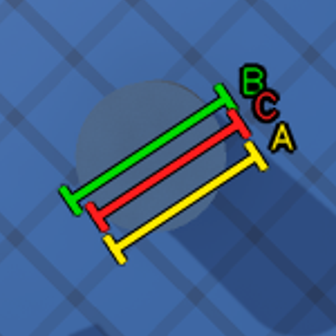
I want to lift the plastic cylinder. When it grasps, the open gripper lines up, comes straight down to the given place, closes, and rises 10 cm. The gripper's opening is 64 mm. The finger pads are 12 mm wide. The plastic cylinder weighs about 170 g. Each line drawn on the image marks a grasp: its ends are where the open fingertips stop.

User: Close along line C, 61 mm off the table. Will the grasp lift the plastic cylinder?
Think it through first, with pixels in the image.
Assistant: Open fingertips: (97, 217) and (238, 123)
Way in: clear.
The fingers overlap it by 26 mm from their tips.
Width at the pads: 51 mm
Once gripped, the pads press on it about 10° from head-on.
Weight: about 170 g
Center of mass: (154, 146), 9 mm horizontally from the middle of where it's gripped
The pads can hold that.
Answer: Yes.
